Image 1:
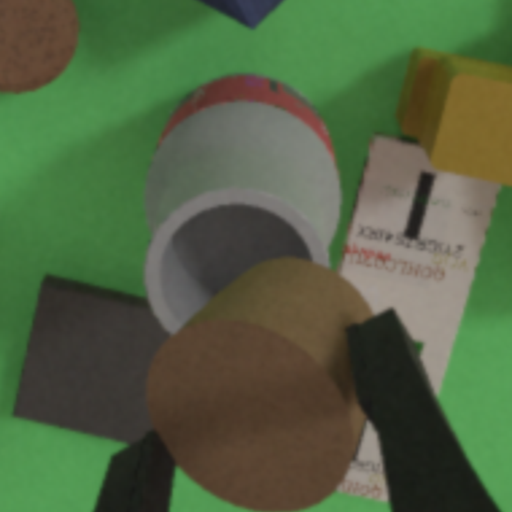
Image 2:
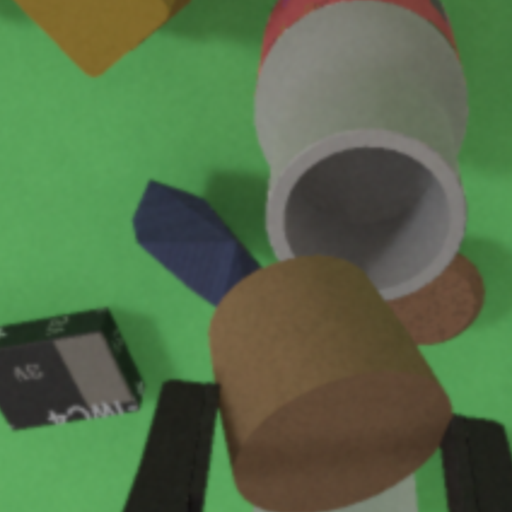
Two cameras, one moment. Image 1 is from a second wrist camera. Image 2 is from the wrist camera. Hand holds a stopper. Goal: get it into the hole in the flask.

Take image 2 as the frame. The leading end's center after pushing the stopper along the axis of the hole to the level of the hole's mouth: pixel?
(299, 206)

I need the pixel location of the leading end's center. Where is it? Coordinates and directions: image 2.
(293, 321)

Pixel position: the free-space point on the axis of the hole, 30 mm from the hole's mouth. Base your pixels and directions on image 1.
(231, 348)

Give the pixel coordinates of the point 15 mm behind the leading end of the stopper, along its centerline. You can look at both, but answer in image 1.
(270, 380)

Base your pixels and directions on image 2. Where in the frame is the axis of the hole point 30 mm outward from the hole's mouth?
(371, 320)

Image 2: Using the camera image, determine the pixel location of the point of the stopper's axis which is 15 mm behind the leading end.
(322, 393)

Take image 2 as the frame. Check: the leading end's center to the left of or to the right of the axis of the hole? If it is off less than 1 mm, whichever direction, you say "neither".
Left

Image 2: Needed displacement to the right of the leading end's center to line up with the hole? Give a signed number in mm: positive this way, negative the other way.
13

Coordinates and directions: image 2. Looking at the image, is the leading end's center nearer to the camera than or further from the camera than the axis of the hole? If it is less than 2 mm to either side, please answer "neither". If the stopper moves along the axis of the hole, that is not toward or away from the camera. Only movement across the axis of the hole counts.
Nearer

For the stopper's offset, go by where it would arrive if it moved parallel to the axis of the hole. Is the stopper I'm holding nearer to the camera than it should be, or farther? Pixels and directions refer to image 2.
It's nearer than it should be.

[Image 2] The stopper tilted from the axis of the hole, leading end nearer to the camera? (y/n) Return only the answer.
Yes

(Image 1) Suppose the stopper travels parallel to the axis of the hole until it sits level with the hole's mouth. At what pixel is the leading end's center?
(295, 252)

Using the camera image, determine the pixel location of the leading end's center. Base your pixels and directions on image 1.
(301, 332)

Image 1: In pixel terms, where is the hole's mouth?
(236, 277)

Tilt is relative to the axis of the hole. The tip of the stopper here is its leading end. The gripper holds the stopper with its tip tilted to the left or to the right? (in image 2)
The tip is tilted to the left.

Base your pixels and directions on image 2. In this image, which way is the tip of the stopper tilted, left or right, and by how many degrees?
Left, 18 degrees

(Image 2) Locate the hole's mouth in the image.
(366, 223)

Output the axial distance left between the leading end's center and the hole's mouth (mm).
35
